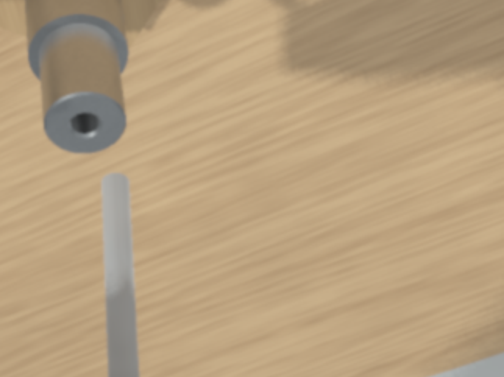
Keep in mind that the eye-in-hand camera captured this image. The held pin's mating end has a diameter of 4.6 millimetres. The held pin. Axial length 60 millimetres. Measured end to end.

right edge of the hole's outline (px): (99, 124)
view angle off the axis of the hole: 43.8 degrees
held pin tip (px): (115, 182)
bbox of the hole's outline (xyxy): [71, 114, 99, 135]
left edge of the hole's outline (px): (71, 126)
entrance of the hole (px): (85, 125)
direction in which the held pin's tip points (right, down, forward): [-0.06, -0.84, 0.54]
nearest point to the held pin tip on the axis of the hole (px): (93, 208)
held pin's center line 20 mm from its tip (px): (119, 277)
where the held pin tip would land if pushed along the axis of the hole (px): (105, 98)
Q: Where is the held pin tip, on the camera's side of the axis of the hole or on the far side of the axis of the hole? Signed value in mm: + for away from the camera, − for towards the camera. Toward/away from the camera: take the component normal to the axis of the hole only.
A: -6
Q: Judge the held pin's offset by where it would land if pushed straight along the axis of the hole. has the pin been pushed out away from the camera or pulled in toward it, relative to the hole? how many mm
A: pulled in toward the camera, 6 mm
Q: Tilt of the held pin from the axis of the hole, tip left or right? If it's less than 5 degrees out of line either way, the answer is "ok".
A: ok
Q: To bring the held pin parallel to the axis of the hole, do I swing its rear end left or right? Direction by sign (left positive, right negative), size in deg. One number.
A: -3.0
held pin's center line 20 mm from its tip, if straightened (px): (126, 277)
